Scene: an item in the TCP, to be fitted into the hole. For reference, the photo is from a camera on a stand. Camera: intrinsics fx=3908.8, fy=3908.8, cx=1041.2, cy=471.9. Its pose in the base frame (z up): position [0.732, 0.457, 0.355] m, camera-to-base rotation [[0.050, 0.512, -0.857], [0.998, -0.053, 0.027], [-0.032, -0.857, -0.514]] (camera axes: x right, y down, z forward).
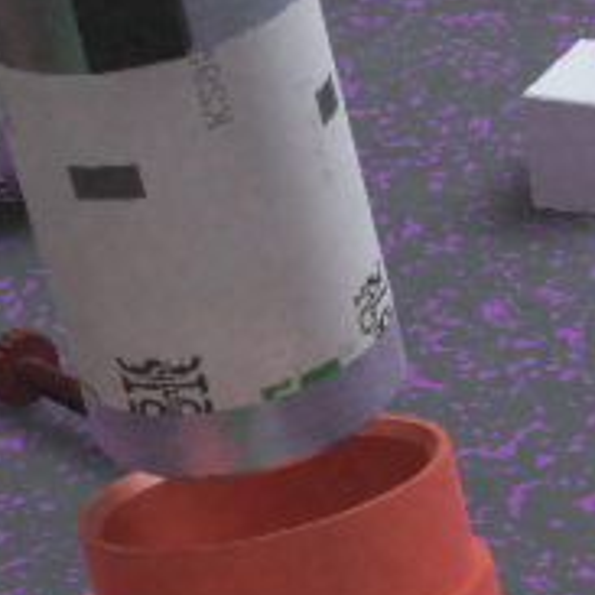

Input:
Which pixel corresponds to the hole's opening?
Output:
(263, 480)

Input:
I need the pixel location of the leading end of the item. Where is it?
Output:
(254, 407)

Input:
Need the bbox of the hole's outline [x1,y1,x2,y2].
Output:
[98, 422, 426, 543]

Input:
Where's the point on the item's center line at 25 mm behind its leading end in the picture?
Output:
(212, 251)

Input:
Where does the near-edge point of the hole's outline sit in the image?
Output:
(274, 528)

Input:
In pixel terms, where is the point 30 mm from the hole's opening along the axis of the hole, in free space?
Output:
(213, 283)

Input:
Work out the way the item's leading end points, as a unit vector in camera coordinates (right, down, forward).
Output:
[0.13, 0.86, 0.50]

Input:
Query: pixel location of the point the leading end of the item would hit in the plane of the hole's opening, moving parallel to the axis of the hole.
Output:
(272, 481)

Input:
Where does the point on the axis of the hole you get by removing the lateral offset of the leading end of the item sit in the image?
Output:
(244, 407)

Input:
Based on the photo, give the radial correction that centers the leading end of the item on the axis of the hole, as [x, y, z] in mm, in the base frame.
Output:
[-0.8, -1.5, -0.4]

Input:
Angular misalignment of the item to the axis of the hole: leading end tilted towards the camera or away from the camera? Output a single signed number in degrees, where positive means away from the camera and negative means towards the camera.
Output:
11

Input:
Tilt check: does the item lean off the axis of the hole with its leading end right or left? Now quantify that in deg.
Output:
1° right

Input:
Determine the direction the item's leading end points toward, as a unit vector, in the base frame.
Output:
[0.02, 0.10, -0.99]

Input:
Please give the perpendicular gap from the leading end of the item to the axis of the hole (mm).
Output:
1.8
